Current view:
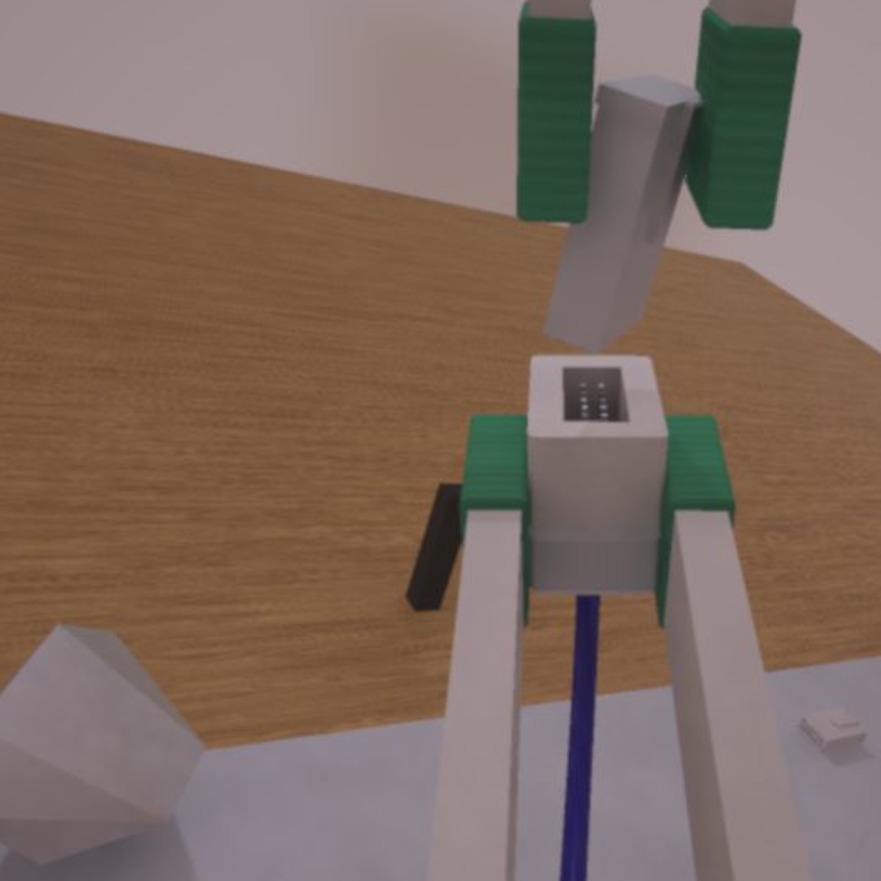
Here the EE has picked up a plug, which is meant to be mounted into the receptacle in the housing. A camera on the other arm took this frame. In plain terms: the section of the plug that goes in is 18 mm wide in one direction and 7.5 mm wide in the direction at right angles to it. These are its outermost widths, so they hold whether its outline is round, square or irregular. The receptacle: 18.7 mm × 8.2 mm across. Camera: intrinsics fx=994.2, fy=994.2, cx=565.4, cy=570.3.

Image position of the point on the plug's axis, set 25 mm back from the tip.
x=648, y=128
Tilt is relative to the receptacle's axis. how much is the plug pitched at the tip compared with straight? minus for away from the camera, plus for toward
-1.9°
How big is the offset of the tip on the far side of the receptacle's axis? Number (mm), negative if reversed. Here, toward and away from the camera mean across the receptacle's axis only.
+4
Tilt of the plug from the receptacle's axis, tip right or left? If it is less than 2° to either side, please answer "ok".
Left
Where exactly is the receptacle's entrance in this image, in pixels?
x=594, y=392
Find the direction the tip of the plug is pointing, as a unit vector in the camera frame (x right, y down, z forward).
[-0.24, 0.80, 0.56]
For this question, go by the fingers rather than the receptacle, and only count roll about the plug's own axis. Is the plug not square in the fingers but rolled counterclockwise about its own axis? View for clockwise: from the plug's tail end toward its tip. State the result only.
No
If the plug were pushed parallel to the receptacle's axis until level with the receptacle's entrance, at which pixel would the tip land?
x=593, y=381
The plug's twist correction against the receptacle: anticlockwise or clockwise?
The twist correction is anticlockwise.
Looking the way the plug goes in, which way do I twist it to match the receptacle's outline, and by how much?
Counterclockwise, 22.4°
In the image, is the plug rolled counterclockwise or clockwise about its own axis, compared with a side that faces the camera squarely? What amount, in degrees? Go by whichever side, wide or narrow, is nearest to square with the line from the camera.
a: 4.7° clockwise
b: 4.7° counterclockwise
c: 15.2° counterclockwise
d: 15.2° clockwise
d
